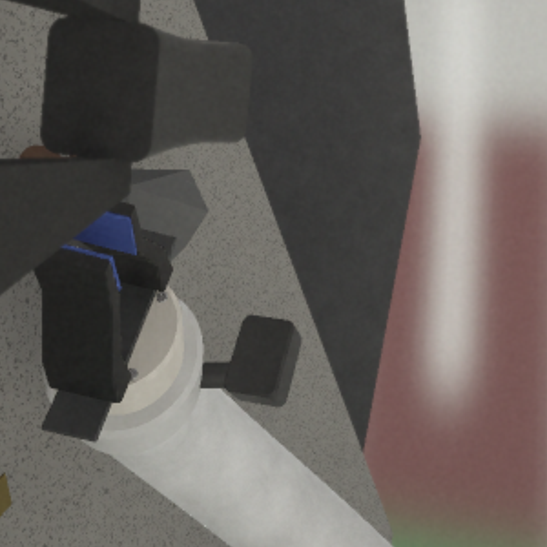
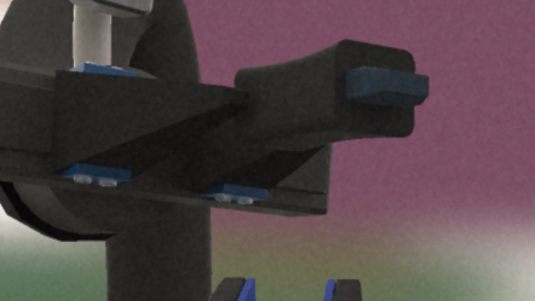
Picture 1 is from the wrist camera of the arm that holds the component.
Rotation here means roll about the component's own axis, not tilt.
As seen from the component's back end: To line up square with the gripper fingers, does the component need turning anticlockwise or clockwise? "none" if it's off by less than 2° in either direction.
Anticlockwise
